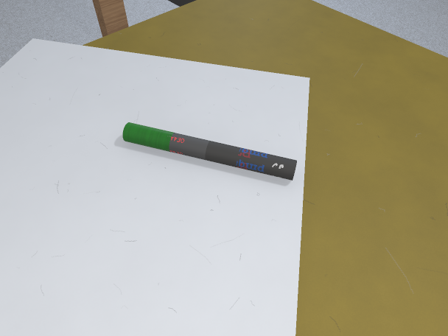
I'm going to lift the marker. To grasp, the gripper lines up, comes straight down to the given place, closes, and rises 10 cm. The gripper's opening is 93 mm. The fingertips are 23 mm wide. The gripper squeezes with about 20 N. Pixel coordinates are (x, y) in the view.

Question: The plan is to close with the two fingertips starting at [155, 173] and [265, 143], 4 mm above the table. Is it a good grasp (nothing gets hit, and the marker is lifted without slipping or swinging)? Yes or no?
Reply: Yes
